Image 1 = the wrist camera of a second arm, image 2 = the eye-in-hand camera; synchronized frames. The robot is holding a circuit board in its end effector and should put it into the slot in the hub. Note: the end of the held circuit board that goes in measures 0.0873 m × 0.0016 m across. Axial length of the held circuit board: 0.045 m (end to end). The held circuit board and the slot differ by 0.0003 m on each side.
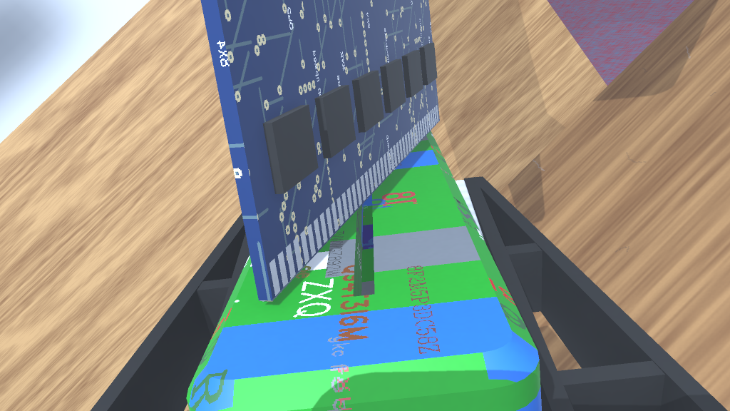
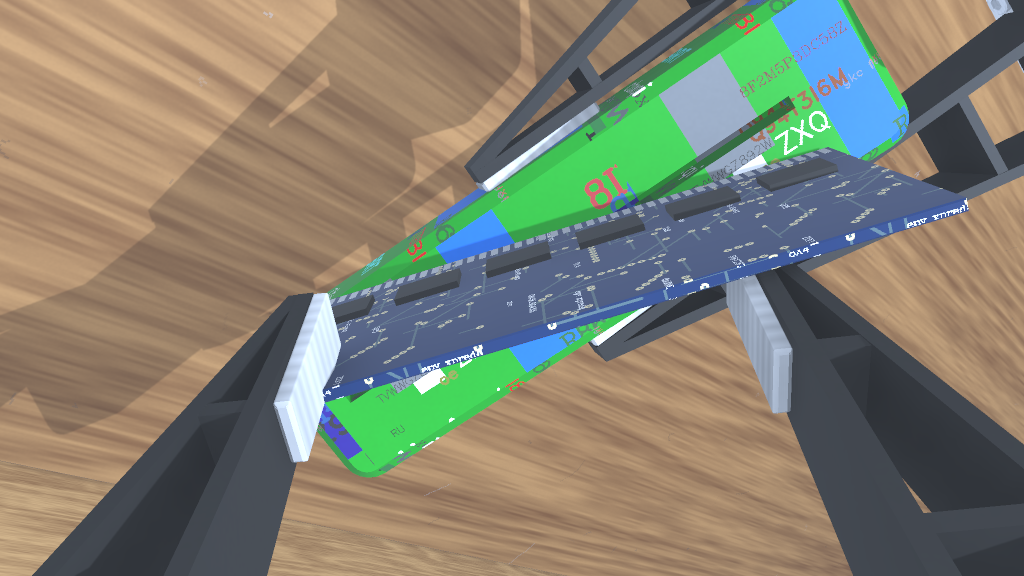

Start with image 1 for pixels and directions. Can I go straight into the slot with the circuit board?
No. Roll the circuit board 17° counterclockwise, as seen from its back end. Shift the circuit board 3.0 mm left and 3.1 mm away from the camera. Then guide it straight in.

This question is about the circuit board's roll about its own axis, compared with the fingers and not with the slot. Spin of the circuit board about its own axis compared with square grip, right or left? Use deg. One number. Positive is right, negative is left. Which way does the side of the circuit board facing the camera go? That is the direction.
10
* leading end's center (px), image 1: (383, 178)
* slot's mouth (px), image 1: (365, 180)
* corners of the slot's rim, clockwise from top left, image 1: (360, 131), (370, 130), (374, 287), (353, 290)
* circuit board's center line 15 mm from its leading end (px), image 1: (371, 84)
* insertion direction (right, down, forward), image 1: [0.13, 0.95, 0.30]
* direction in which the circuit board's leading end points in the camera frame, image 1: [0.13, 0.95, 0.30]
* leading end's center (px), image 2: (564, 232)
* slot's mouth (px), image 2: (559, 256)
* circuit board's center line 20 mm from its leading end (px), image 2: (573, 262)
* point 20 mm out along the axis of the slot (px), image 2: (567, 290)
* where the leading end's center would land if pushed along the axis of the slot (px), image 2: (564, 231)
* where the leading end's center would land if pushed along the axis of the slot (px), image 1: (383, 182)
